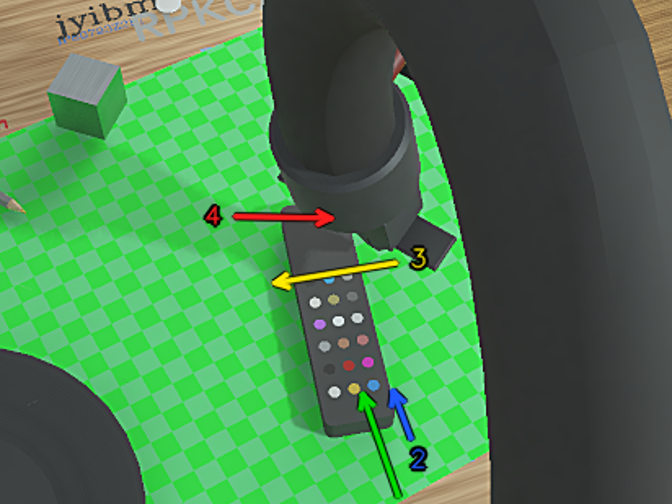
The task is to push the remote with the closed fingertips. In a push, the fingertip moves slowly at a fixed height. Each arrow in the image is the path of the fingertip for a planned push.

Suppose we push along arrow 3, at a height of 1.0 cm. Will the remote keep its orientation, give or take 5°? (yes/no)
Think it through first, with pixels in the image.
The push goes from (395, 262) to (274, 283).
In the image, it goes mostly left.
The center of mass is at (334, 311).
The push's line passes above the center of mass.
Pushing left, above the center of mass, turns it counterclockwise.
Answer: no
